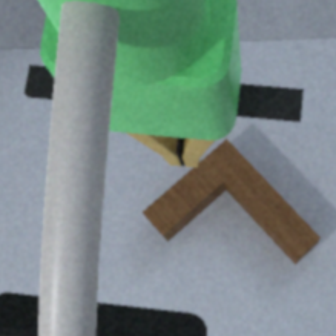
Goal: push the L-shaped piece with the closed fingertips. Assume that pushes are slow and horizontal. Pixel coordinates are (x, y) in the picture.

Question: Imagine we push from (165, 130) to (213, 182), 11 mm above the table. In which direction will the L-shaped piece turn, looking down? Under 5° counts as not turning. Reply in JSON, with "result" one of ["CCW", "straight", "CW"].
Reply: {"result": "straight"}
